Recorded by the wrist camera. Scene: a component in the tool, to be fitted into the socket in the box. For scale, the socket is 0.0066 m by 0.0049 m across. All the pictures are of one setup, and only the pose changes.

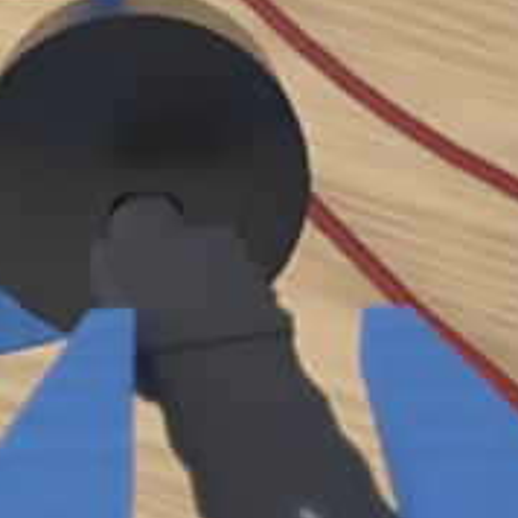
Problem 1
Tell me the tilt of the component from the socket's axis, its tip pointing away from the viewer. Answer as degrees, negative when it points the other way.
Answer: -11

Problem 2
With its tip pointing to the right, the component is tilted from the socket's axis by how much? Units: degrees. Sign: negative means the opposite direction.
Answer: -15

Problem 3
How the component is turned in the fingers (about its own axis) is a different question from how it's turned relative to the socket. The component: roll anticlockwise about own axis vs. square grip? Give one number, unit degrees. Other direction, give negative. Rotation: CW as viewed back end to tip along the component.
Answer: -2

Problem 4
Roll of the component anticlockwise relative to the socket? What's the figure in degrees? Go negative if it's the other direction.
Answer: 0

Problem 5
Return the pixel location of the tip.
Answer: (144, 220)

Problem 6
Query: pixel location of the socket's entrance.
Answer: (146, 216)

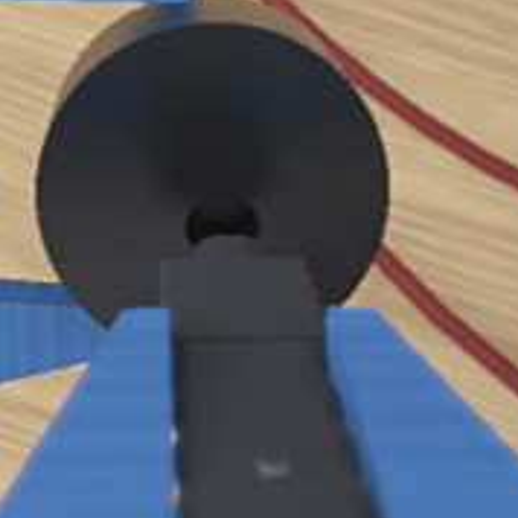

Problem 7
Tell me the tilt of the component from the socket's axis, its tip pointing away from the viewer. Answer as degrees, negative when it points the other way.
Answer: 0

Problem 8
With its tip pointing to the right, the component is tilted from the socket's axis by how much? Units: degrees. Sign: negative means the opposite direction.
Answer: 0

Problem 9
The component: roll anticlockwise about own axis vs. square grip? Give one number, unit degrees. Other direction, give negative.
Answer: 0

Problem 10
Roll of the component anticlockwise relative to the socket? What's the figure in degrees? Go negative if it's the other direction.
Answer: 0

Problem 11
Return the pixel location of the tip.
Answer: (228, 258)

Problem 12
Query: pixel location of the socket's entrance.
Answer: (222, 228)

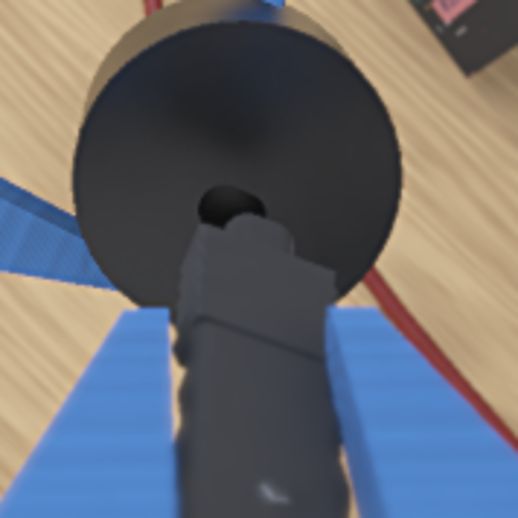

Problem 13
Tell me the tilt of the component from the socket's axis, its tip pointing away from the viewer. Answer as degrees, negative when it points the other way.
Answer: -3

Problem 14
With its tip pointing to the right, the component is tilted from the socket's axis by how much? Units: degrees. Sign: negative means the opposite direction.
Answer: 6

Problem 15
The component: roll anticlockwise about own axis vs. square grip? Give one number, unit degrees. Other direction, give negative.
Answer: -20

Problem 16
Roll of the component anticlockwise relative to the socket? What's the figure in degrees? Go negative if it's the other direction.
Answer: 5

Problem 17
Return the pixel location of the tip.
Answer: (258, 239)

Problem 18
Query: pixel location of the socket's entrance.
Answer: (232, 213)

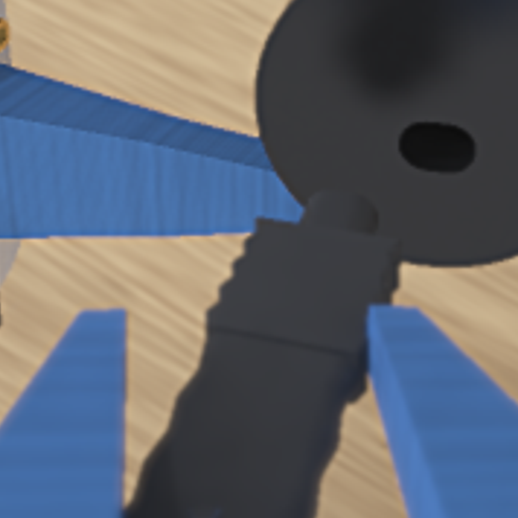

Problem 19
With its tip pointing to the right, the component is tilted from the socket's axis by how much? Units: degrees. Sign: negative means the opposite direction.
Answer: 2

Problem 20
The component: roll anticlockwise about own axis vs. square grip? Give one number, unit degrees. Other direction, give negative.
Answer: 2

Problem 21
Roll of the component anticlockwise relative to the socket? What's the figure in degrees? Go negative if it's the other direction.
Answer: 0

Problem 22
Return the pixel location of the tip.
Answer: (343, 212)

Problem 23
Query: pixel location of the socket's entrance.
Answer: (436, 147)

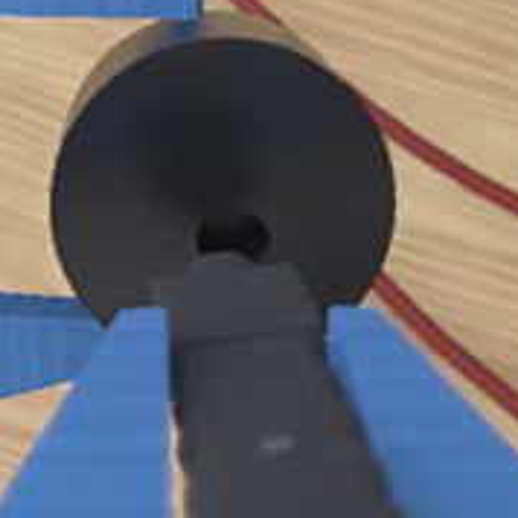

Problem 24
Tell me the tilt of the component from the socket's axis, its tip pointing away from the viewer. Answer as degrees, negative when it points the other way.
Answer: 3

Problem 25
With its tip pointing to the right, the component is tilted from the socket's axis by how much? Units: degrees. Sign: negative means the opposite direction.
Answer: -2

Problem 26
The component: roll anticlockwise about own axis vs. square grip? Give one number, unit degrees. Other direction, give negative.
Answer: 6

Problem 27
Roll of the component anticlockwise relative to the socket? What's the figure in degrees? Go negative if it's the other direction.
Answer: 6

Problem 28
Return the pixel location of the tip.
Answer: (218, 276)

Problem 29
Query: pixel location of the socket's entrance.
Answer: (232, 239)

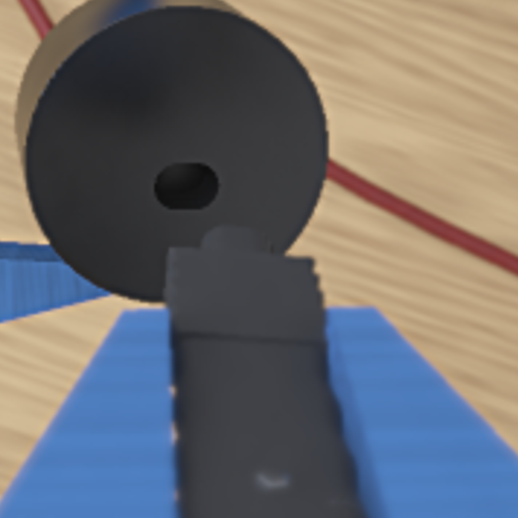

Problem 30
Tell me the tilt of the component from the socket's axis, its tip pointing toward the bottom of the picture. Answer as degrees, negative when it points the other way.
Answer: -2

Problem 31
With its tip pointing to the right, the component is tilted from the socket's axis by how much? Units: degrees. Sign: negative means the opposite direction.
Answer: 11

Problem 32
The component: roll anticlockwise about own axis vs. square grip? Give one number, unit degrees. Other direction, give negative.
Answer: -5

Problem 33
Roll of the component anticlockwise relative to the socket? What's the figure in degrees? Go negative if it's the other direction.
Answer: -1

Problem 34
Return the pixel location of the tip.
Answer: (235, 248)

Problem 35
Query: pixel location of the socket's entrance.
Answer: (186, 186)

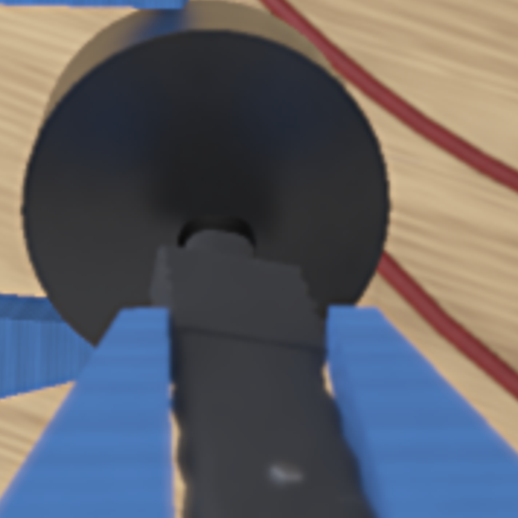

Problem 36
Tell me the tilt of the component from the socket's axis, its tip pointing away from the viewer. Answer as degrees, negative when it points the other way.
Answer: -1

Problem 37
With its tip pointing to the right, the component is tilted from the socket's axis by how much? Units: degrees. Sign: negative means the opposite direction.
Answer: -2

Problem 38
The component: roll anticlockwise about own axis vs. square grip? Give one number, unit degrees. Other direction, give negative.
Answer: -11

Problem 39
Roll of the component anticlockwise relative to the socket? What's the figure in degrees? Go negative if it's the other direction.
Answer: -11

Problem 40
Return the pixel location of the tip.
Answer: (219, 254)

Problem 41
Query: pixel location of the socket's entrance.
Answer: (216, 243)

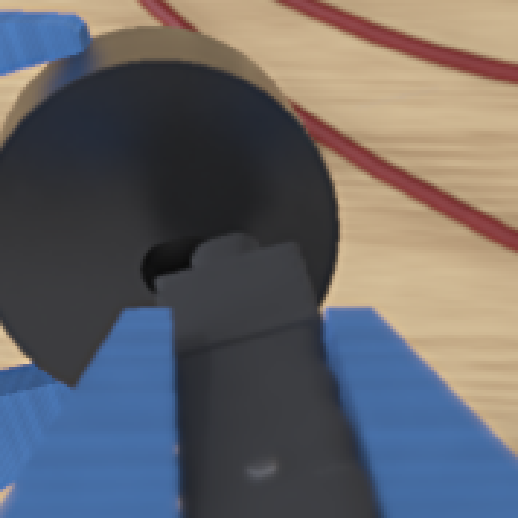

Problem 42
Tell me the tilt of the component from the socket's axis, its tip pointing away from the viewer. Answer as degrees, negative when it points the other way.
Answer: 0

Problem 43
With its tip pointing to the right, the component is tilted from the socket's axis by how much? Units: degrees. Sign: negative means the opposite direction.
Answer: 2

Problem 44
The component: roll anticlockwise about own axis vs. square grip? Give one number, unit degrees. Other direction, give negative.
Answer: 15

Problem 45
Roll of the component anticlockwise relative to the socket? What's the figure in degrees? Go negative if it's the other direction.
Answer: -2

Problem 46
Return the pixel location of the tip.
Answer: (227, 258)

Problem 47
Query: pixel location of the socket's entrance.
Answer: (178, 266)
